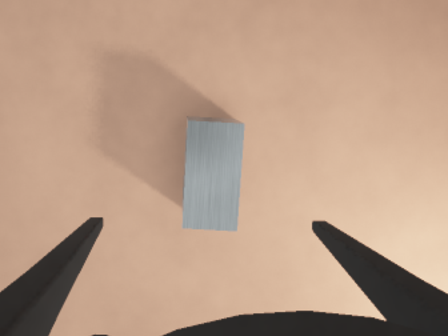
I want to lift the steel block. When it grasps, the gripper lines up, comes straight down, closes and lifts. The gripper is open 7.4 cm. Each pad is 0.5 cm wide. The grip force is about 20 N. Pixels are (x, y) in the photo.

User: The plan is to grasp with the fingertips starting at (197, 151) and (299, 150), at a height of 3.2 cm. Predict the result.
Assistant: A finger hits the steel block on the way in.
